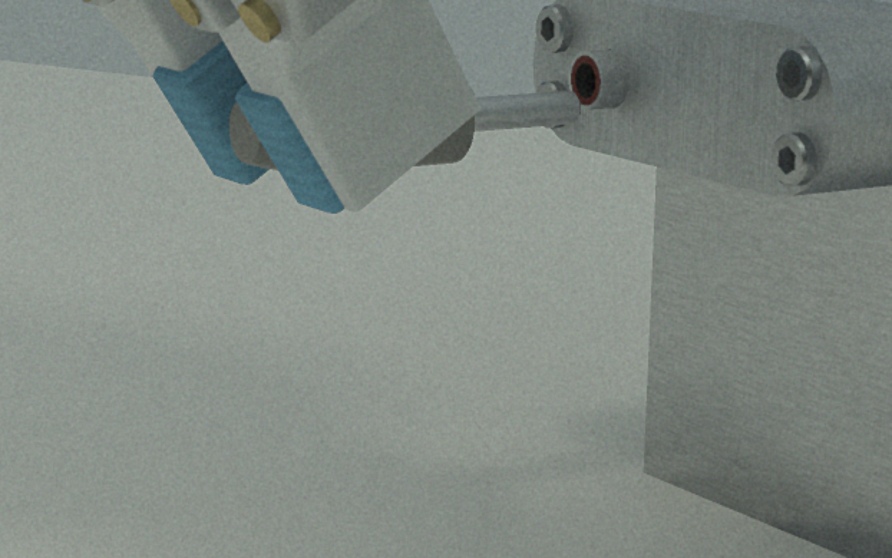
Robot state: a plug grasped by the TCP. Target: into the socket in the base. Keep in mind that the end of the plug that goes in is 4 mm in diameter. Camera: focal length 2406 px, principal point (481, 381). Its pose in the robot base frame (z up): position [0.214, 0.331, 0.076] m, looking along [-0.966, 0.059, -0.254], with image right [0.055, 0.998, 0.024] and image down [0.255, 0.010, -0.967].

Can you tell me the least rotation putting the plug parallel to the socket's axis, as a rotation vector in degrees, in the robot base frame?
[0, 0, 0]
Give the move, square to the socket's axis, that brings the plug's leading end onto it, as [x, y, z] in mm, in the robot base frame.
[-0.1, -0.1, 3.1]
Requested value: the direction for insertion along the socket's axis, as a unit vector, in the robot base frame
[-0.51, 0.86, 0.00]
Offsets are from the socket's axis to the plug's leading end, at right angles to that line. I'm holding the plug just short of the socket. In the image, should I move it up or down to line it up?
up
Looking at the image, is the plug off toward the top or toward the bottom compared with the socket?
It's off toward the bottom of the image.
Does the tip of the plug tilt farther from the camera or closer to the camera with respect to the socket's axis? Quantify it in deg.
0°
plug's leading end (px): (574, 107)
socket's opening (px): (585, 80)
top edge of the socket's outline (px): (584, 62)
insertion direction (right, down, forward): [0.83, -0.12, 0.54]
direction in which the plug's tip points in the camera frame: [0.83, -0.12, 0.54]
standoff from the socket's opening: 2 mm
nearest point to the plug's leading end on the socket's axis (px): (574, 81)
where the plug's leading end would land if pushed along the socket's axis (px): (585, 106)
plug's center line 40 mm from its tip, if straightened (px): (283, 128)
